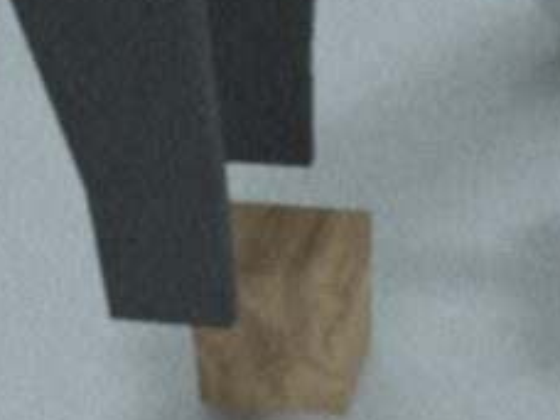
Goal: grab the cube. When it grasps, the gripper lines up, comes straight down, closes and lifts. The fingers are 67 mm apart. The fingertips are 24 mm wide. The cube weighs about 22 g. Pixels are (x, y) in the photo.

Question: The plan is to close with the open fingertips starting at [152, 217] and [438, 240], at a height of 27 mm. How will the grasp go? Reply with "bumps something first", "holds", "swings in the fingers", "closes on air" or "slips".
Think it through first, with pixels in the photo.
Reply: Way in: clear.
The fingers overlap it by 6 mm from their tips.
Width at the pads: 32 mm
Once gripped, the pads press on it head-on.
Weight: about 22 g
Center of mass: [286, 305], 12 mm horizontally from the middle of where it's gripped
The pads can hold that.
Answer: holds
